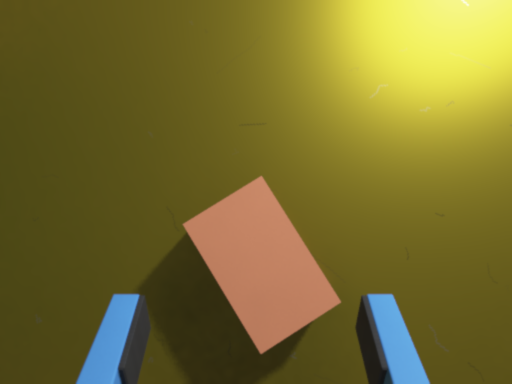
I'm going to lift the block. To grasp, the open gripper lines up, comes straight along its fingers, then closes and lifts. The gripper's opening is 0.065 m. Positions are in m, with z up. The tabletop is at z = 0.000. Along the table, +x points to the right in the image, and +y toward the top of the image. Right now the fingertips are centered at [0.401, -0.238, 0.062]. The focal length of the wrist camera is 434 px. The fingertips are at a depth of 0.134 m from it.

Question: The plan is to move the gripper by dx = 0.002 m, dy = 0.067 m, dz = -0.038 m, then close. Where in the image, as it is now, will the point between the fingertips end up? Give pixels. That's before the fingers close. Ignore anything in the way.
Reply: [257, 131]

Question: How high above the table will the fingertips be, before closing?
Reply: 0.023 m

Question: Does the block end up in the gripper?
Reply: No.
